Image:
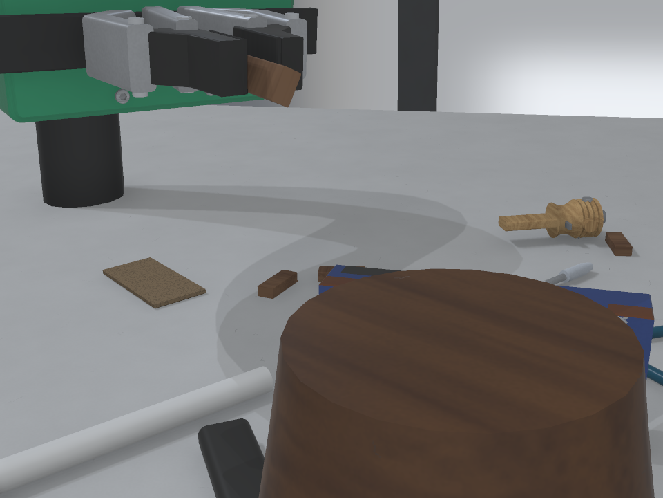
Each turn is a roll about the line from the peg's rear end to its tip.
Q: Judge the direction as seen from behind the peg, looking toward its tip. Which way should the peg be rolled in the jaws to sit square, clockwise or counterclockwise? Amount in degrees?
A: 24° clockwise
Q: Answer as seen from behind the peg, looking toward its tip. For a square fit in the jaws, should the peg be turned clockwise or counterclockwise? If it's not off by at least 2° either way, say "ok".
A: Clockwise
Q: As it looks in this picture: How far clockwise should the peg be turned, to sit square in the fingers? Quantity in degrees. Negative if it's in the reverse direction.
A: -24
